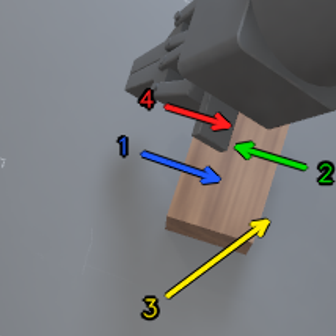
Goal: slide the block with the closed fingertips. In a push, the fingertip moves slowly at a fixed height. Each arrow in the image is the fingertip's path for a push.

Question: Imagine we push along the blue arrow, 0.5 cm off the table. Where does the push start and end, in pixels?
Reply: From [143, 154] to [217, 179]

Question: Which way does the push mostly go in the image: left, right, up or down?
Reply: right

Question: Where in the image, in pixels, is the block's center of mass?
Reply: [226, 176]

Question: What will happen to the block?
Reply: It slides along with almost no turn.
